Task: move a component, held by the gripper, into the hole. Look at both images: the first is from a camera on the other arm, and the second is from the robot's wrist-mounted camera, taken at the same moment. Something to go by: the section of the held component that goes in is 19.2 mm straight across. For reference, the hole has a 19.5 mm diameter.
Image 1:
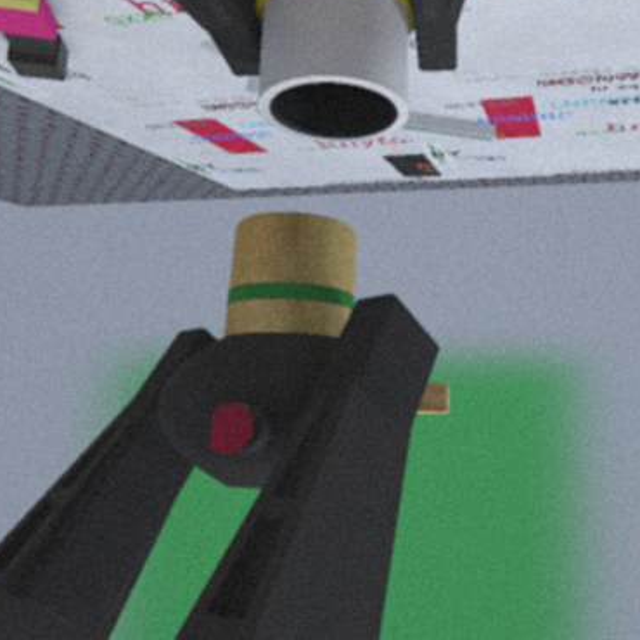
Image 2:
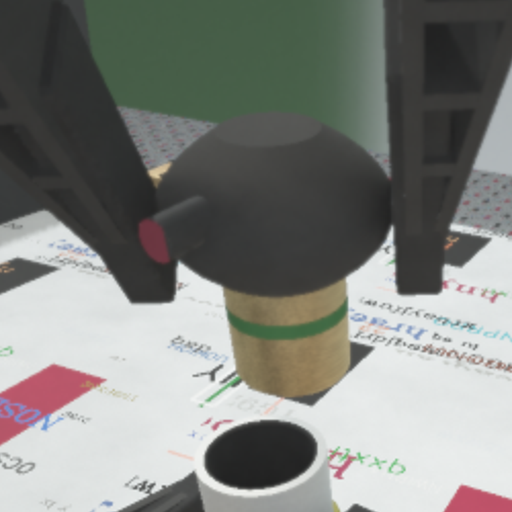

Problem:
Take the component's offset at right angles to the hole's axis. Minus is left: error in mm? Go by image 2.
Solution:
7.9 mm

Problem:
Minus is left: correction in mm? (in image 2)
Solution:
-7.9 mm

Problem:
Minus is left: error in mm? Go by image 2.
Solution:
7.9 mm

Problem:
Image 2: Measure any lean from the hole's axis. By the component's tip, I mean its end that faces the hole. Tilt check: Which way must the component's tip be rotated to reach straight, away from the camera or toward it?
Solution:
The tip must be rotated 2° toward the camera.

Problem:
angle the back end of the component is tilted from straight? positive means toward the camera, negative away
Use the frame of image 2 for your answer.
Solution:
+2°
